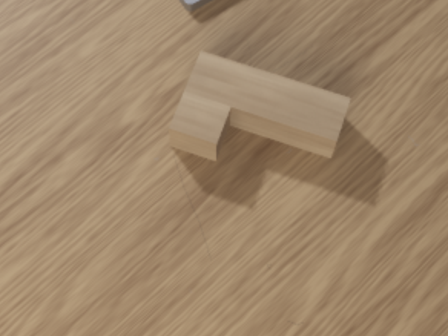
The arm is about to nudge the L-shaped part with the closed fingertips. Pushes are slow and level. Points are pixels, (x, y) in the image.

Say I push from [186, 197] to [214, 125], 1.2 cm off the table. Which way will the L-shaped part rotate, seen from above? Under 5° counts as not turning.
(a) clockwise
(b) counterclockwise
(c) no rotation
a
